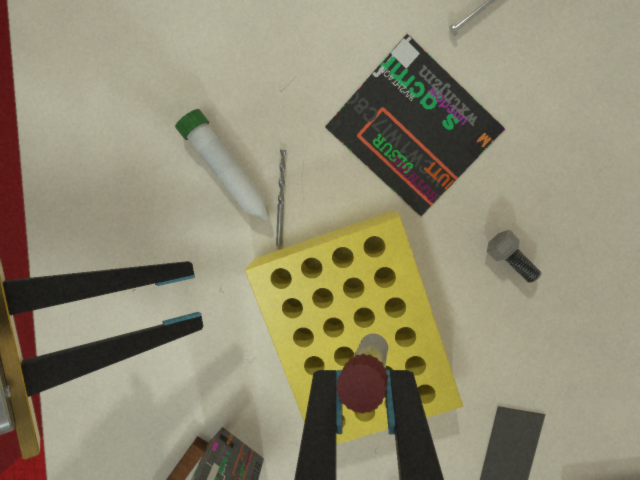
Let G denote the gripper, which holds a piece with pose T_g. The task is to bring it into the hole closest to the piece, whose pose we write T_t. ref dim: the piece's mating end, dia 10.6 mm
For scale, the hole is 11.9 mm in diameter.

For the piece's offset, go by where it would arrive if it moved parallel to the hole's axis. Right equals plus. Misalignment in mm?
6 mm

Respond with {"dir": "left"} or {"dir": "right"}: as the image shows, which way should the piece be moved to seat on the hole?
{"dir": "left"}

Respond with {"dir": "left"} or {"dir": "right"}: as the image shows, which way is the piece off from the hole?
{"dir": "right"}

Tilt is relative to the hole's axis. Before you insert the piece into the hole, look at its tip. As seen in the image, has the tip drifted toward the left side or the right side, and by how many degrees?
The right side, 7 degrees

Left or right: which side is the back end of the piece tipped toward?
Left

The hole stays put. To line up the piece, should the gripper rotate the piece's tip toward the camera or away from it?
Rotate the tip 10° toward the camera.

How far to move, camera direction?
1 mm away from the camera.

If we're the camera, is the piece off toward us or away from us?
toward us

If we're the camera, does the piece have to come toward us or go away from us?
away from us
